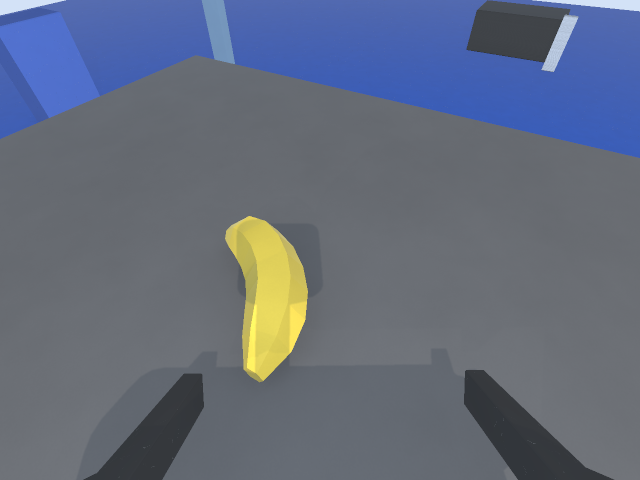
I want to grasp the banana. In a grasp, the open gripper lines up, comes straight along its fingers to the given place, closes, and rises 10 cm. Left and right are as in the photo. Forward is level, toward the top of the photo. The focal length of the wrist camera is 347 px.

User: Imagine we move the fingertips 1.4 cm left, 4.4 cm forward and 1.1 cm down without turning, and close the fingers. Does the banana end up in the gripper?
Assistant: Yes

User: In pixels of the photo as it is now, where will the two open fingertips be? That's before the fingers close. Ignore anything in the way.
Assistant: (201, 313) and (407, 311)
